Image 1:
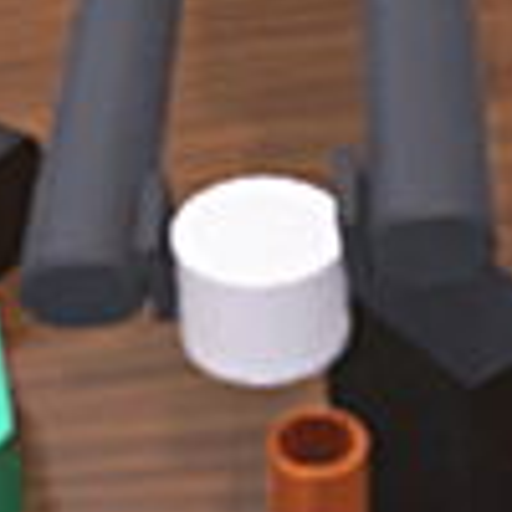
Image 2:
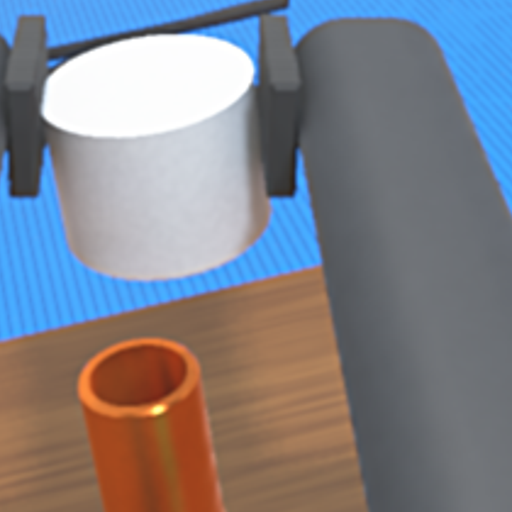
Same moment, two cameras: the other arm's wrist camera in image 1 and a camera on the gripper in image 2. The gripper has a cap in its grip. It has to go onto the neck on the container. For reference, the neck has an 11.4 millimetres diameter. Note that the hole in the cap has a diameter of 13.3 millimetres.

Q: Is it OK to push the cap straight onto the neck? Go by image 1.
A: No. Shift the cap 5.3 mm right and 1.0 mm to the near side. Then guide it straight on.
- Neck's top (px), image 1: (316, 440)
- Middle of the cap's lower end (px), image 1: (264, 330)
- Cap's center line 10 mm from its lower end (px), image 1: (261, 259)
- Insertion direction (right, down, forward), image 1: [0.05, 0.70, 0.71]
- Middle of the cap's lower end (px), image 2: (169, 223)
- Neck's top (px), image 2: (138, 374)
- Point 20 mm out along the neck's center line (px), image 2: (102, 189)
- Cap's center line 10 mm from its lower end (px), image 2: (151, 123)
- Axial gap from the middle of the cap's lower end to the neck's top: 16.1 mm
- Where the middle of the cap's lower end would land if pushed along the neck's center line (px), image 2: (194, 372)
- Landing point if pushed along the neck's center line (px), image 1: (270, 437)
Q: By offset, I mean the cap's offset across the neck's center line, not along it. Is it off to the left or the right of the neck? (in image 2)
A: right
